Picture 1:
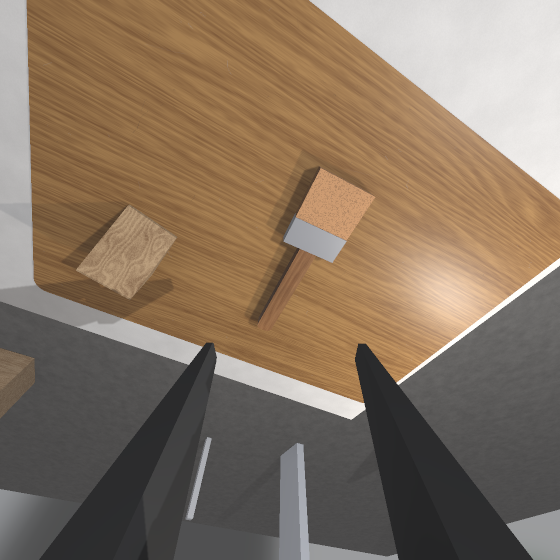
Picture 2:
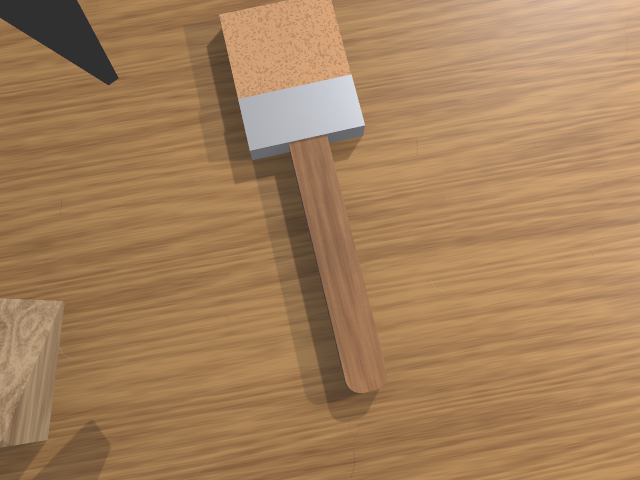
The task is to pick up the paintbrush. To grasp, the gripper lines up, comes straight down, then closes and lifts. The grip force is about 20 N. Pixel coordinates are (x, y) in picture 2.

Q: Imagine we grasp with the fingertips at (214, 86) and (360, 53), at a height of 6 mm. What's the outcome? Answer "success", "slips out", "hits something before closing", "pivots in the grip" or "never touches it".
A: success
